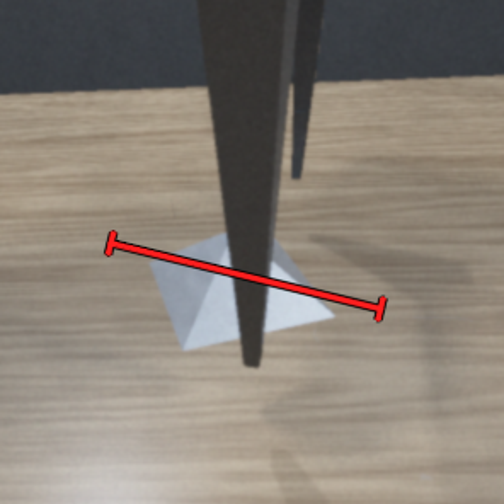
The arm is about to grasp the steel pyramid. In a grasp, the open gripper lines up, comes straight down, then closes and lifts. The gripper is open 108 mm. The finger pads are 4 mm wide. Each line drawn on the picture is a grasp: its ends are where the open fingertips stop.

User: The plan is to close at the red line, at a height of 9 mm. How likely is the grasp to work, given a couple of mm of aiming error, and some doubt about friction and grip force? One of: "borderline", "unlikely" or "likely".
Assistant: unlikely
